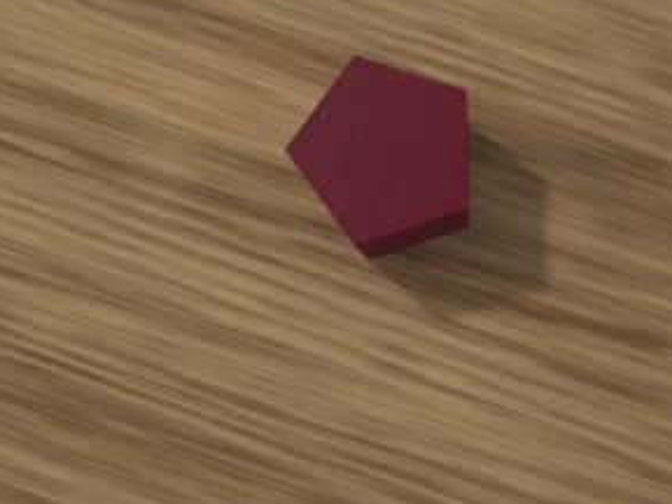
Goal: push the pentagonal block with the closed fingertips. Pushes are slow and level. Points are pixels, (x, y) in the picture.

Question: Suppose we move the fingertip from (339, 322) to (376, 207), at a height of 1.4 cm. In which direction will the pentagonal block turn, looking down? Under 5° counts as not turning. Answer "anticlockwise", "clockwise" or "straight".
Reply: straight
